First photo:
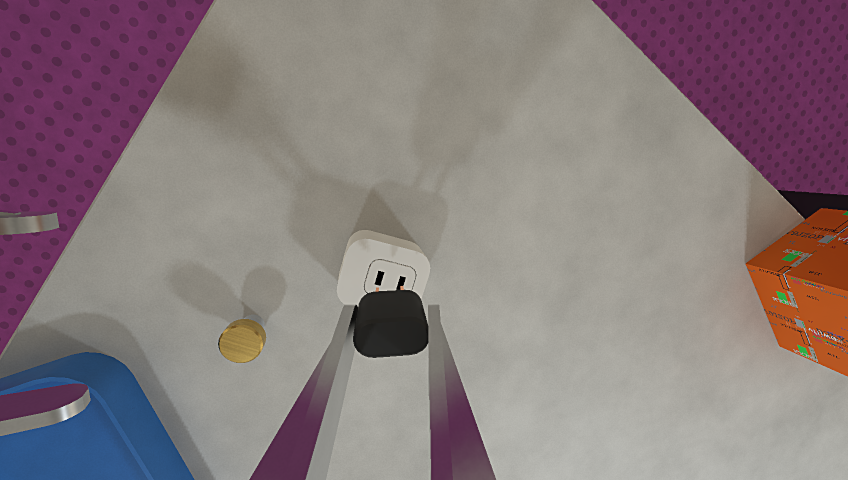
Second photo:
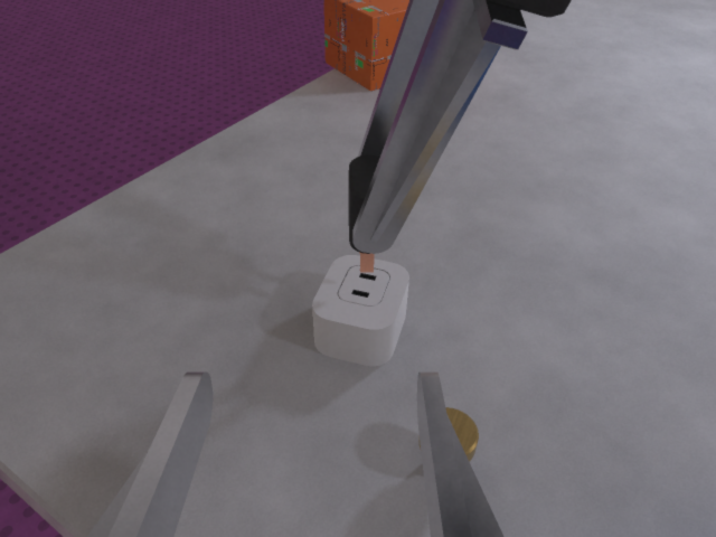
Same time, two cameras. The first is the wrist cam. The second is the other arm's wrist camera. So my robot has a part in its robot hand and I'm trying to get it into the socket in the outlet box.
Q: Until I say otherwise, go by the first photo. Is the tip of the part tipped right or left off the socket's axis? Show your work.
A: Tip at (389, 292)
50 mm back along its center line: (391, 337)
If it were straight, that would be at (400, 336)
The difference has a component of 8.6 px left
At about 2.59 px/mm, that's 8.6 / 2.59 = 3.3 mm
Its back end leans asin(3.3 / 50) = 4° that way, so its tip points right
So: right
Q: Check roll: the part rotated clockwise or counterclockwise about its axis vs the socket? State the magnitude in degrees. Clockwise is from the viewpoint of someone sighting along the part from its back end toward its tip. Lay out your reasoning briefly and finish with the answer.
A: Across its tip, its midline runs from (376, 292) to (403, 291)
Matched to the socket, that would run from (376, 288) to (402, 295)
So it's rolled about 19° counterclockwise
So: counterclockwise, 19°
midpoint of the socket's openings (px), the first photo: (390, 280)
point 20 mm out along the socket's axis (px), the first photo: (393, 293)
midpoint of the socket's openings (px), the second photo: (364, 285)
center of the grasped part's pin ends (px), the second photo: (366, 262)
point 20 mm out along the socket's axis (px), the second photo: (365, 254)
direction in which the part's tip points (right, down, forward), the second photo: [-0.02, 0.70, 0.71]
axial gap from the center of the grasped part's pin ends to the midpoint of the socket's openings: 16.3 mm
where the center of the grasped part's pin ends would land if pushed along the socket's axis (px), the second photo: (365, 287)
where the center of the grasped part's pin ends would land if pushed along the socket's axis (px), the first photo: (387, 282)
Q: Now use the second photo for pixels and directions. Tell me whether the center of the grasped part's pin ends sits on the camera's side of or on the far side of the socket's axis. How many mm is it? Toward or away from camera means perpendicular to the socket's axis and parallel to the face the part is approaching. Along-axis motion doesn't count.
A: camera's side, 1.6 mm
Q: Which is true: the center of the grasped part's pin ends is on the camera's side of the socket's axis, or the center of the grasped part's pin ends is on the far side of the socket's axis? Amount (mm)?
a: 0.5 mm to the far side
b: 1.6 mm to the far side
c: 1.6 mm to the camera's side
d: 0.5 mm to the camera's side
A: c
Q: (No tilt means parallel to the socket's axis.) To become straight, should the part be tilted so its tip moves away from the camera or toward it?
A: It should be tilted so its tip moves toward the camera.
